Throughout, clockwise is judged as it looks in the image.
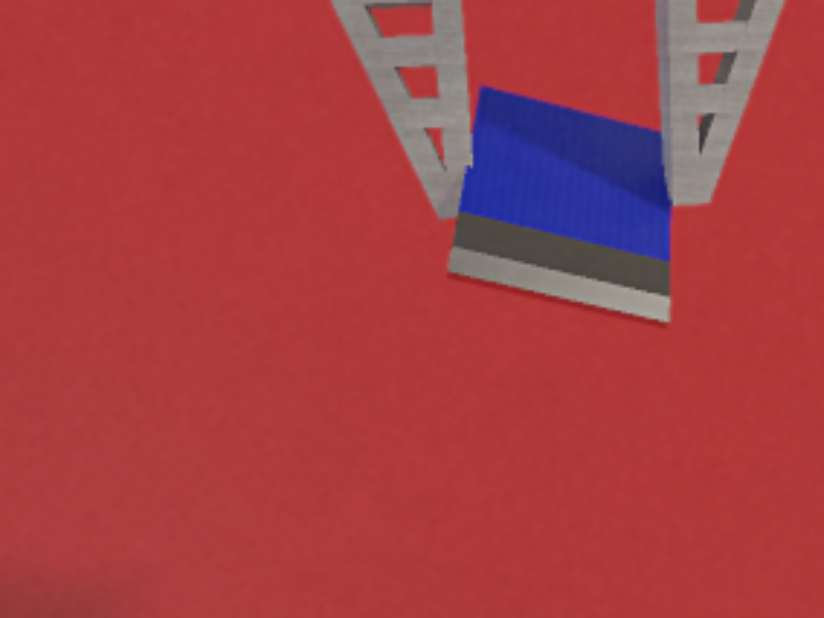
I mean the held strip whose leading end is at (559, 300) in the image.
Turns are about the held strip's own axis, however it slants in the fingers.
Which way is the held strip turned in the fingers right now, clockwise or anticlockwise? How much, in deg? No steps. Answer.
clockwise, 14.5°
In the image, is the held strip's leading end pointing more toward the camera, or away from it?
toward
